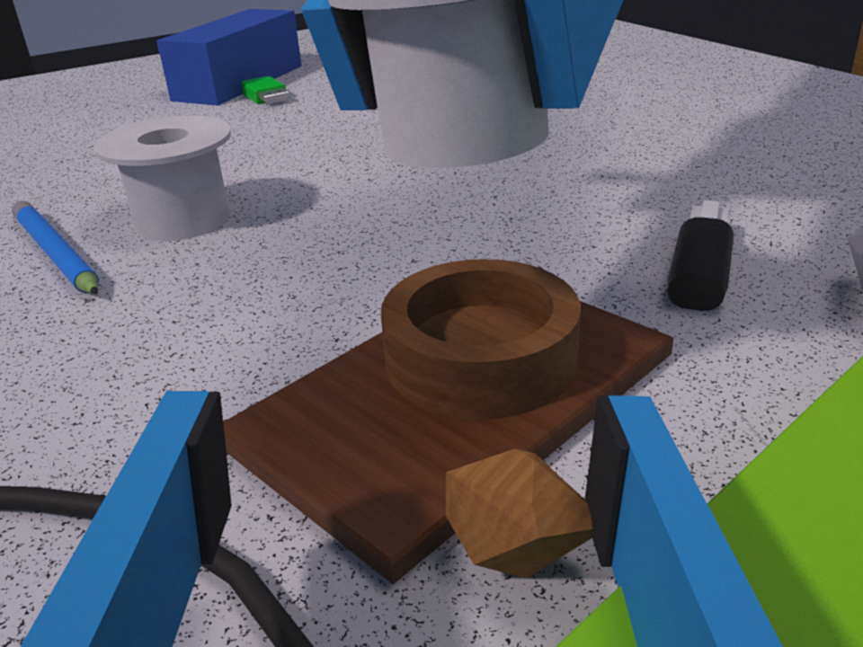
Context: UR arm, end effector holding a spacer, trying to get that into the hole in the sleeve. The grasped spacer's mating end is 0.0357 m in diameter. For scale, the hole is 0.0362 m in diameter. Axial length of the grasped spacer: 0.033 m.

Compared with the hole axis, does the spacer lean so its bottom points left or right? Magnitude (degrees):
4° right
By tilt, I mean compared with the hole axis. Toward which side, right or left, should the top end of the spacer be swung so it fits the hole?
right
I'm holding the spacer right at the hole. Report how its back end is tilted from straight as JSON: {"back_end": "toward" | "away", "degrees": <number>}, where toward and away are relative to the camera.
{"back_end": "away", "degrees": 2}
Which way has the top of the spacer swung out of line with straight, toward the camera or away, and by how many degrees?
Away from the camera, 2°
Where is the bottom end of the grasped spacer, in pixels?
(466, 139)
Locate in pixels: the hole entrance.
(479, 305)
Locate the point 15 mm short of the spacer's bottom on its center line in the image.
(458, 69)
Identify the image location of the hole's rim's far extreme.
(478, 270)
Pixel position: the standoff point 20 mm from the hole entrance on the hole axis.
(477, 231)
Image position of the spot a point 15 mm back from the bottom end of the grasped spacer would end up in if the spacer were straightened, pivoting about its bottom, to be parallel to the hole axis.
(463, 69)
